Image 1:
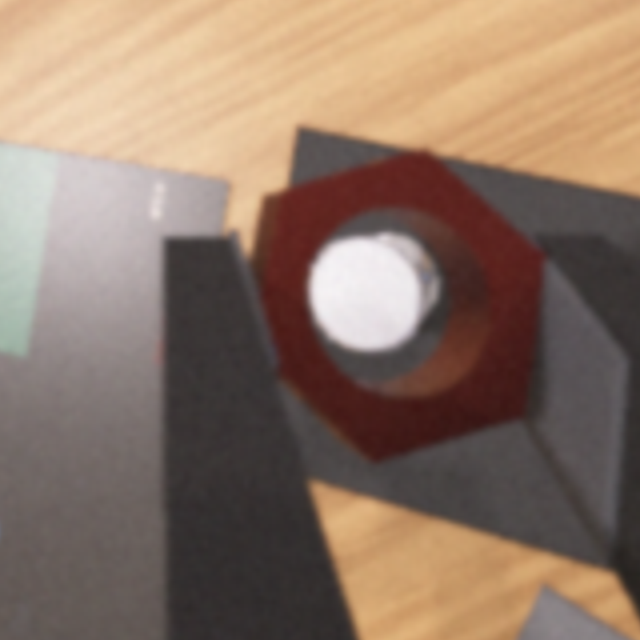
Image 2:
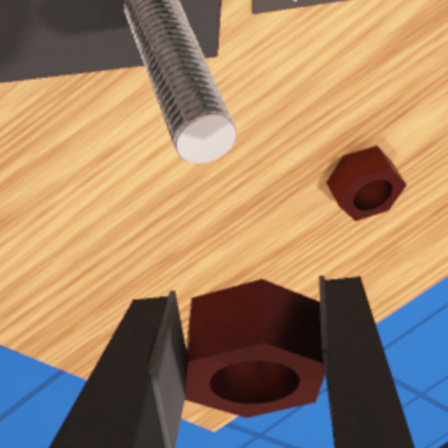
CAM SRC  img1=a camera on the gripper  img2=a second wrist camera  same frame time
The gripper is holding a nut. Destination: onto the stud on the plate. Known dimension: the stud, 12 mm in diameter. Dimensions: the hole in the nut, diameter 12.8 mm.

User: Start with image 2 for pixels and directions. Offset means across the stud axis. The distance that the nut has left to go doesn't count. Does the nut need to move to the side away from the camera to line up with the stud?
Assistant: No
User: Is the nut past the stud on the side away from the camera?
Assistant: Yes
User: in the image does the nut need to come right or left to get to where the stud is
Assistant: right
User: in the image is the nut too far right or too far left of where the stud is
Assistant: too far left
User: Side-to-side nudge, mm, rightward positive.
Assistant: 3.4 mm
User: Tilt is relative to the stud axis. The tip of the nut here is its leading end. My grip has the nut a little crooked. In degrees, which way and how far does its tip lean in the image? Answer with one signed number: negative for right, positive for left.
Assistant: -17.3°
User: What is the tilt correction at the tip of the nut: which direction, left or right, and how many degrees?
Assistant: Left, 17.3°
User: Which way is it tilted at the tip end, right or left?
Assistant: right
